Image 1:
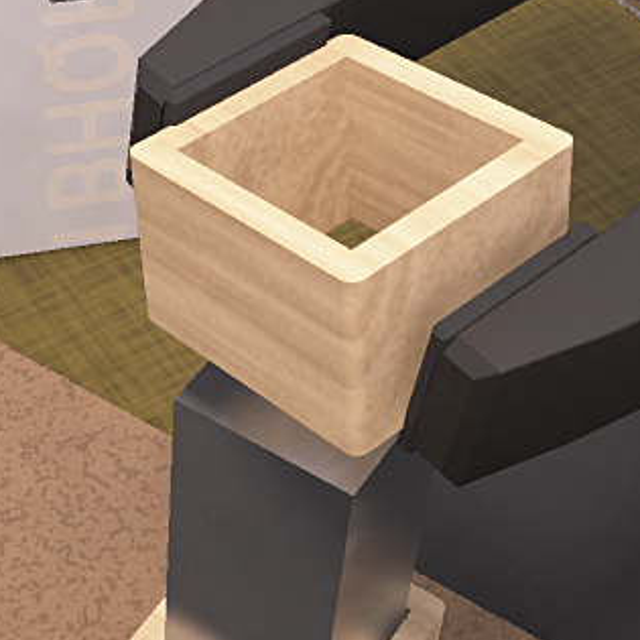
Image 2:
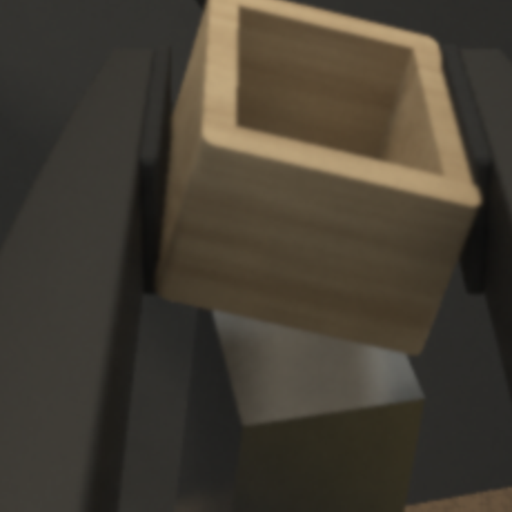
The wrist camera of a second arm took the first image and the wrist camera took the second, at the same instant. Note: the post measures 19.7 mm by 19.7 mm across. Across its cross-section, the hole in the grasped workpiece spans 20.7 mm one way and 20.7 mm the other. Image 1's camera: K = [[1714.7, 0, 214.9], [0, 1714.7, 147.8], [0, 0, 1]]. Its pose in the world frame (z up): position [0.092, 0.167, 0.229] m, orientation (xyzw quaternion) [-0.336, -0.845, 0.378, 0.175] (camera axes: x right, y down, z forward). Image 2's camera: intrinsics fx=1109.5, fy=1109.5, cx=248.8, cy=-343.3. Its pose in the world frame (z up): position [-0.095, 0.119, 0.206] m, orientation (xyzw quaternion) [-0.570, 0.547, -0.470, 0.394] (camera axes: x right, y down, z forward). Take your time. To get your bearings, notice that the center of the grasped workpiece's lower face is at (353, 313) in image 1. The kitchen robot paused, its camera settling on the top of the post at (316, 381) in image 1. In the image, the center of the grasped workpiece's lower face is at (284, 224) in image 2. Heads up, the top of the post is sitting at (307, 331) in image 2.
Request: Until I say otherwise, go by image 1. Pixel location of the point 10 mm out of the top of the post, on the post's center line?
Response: (324, 308)
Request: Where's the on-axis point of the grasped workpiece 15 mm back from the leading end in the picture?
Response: (349, 175)
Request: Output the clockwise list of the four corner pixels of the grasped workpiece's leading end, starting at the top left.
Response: (142, 317), (350, 190), (569, 308), (357, 463)
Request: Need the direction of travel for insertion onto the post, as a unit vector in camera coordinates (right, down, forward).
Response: [-0.04, 0.76, 0.65]
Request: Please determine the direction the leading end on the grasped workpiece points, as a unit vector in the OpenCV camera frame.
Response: [0.07, 0.83, 0.55]
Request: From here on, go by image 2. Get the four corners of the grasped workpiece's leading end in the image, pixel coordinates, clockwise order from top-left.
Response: (171, 114), (389, 166), (423, 360), (152, 299)
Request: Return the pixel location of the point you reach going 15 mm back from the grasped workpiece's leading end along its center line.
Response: (324, 109)
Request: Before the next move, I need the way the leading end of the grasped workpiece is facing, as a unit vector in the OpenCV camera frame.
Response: [-0.27, 0.93, 0.24]
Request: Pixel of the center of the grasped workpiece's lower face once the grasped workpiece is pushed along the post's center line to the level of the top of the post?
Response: (271, 323)
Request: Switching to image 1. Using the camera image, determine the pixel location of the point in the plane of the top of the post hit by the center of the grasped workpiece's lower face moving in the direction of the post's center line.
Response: (340, 408)
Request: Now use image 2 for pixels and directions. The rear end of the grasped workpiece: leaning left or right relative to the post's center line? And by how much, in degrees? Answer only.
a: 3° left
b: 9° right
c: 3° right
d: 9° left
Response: b
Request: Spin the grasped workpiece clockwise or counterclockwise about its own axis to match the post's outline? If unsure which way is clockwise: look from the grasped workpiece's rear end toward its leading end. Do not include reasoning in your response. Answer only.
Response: Counterclockwise
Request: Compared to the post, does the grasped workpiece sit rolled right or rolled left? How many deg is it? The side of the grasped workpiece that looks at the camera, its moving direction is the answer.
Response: Left, 14°
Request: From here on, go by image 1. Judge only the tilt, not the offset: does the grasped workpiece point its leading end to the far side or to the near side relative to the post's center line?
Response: Near side
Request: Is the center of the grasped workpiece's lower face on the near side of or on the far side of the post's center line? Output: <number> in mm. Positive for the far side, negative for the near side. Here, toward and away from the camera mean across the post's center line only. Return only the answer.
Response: -3.0
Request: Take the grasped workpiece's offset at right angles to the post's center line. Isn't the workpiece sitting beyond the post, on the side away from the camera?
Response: No
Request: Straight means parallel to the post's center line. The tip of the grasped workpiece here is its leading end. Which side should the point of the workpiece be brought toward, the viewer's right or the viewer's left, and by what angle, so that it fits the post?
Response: The viewer's left, 7°
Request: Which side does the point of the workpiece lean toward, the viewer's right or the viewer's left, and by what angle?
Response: The viewer's right, 7°
